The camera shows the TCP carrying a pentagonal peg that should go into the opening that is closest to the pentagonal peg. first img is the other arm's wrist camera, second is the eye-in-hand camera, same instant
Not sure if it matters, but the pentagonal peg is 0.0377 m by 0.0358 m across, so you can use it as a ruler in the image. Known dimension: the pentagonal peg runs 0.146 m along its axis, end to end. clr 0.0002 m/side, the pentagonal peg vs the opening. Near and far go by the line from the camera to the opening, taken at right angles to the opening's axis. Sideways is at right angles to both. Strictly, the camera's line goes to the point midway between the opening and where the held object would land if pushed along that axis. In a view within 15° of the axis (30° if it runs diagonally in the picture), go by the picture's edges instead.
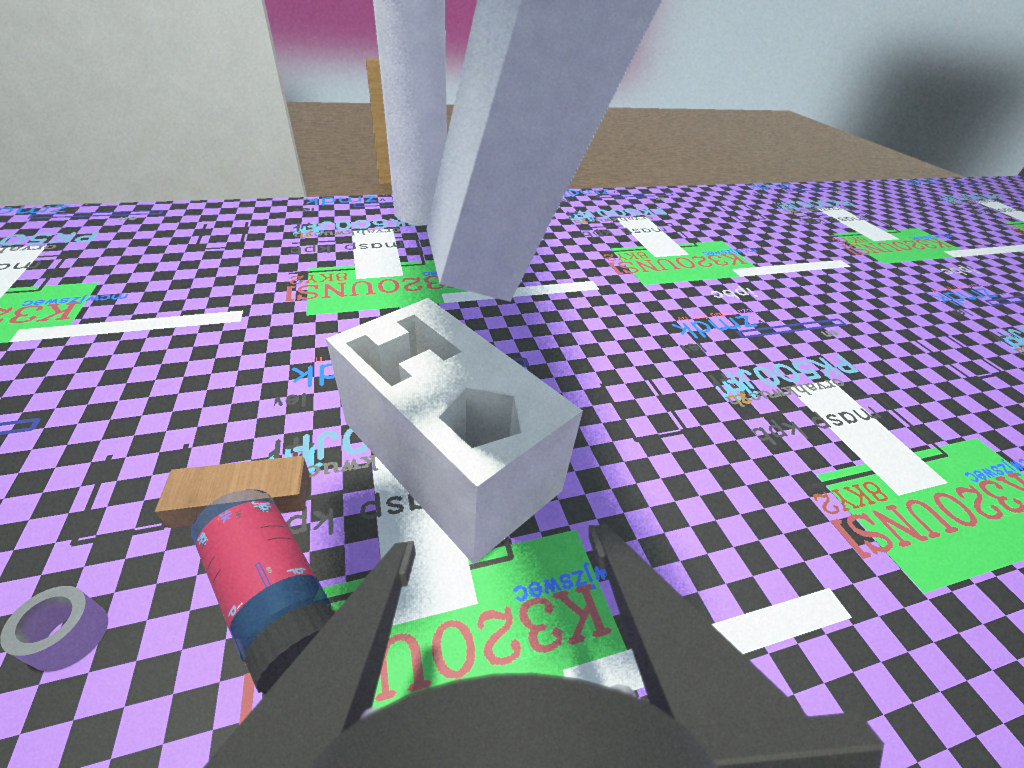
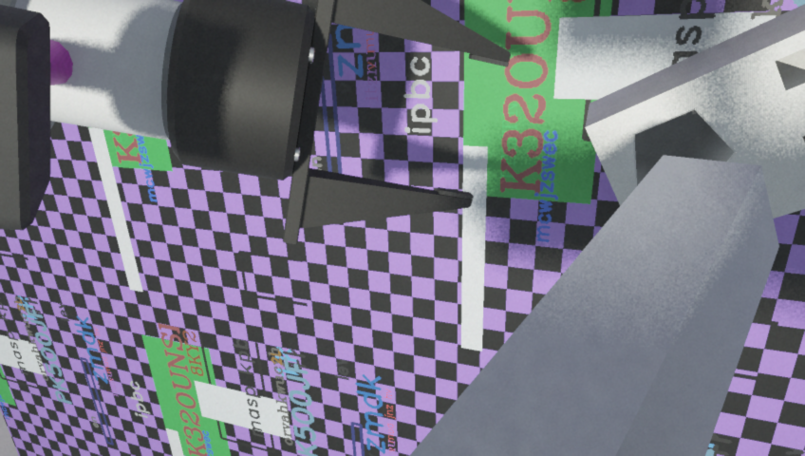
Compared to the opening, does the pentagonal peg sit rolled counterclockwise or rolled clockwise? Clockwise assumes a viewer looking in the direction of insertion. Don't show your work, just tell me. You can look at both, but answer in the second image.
Clockwise
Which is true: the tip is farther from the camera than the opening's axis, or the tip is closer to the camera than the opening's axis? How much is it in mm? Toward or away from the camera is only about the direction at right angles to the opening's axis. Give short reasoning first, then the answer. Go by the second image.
The second image: tip at (703, 211), opening at (678, 157)
The first image: tip at (478, 259), opening at (482, 414)
Let g be the gap along the axis, d the offset away from the second image's camera, and s the offset to the right in the second image
s ≈ 0.1 mm
In the second image it looks 16.6 mm out along the axis: 0.27 g + 0.96 d = 16.6
In the first image it looks 52.3 mm out along the axis: 0.69 g + 0.51 d + 0.51 s = 52.3
Solving: g = 79.5 mm, d = -5.1 mm
Answer: Closer, 5.1 mm
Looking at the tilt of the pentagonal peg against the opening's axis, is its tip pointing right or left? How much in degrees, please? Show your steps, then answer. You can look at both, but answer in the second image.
Tip at (703, 211)
50 mm back along its center line: (645, 308)
If it were straight, that would be at (743, 295)
The difference has a component of 96.0 px left
At about 5.2 px/mm, that's 96.0 / 5.2 = 18.5 mm
Its back end leans asin(18.5 / 50) = 22° that way, so its tip points right
Answer: Right, 22 deg
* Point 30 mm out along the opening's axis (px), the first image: (485, 364)
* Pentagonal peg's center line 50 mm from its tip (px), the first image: (529, 121)
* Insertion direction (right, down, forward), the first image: [-0.08, 0.74, 0.67]
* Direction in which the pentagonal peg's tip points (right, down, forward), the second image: [0.62, -0.45, 0.64]
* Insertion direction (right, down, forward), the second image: [0.34, -0.36, 0.87]
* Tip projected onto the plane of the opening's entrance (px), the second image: (673, 146)
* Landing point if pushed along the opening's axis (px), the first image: (473, 420)
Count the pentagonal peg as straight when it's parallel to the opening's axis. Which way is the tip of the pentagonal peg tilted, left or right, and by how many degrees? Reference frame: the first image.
Left, 14 degrees
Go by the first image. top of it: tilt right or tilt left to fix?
left
